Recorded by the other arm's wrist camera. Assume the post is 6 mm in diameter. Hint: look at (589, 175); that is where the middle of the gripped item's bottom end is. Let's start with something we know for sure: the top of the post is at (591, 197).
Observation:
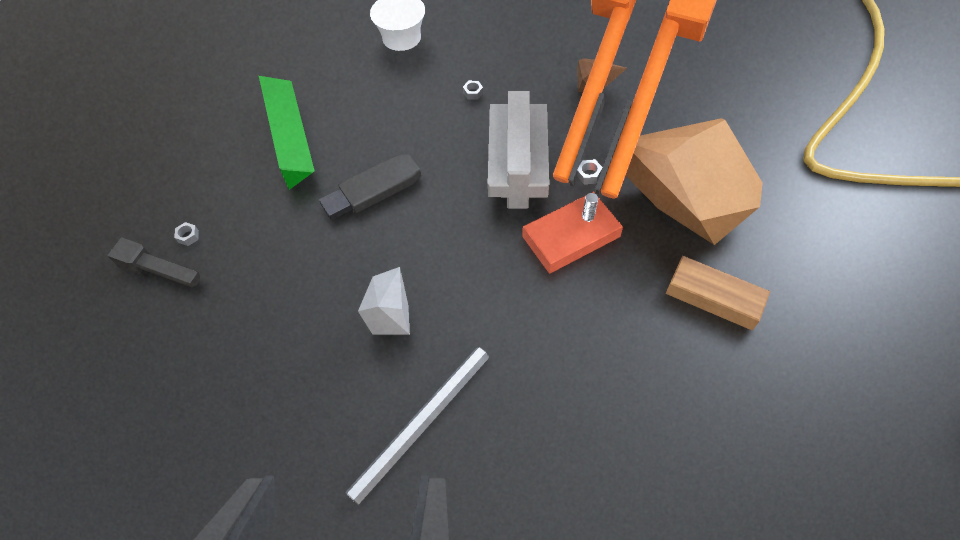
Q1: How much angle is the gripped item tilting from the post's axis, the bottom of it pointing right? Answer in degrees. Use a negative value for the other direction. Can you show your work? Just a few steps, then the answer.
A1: Bottom at (589, 175)
10 mm back along its center line: (589, 161)
If it were straight, that would be at (592, 161)
The difference has a component of 2.5 px left
At about 2.34 px/mm, that's 2.5 / 2.34 = 1.1 mm
Its back end leans asin(1.1 / 10) = 6° that way, so its bottom points right
So: 6
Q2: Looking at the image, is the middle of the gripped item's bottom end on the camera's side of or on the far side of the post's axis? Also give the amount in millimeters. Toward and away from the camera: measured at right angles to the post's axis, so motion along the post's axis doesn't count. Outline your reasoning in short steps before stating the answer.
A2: Bottom at (589, 175), post at (591, 197)
Gap along the axis ≈ 11.9 mm
Pushed straight on, it lands at (586, 191)
Its miss has a component of 4.8 px away from the camera
Scale that way ≈ 1.76 px/mm
Offset = 4.8 / 1.76 = 2.7 mm
So: far side, 2.7 mm
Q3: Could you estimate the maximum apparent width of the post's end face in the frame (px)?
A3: 13 px
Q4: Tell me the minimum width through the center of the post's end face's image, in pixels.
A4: 10 px
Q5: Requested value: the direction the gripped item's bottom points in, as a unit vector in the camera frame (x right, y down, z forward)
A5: [0.14, 0.52, 0.84]
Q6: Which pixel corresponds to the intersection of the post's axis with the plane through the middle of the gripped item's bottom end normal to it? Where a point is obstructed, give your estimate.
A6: (595, 181)
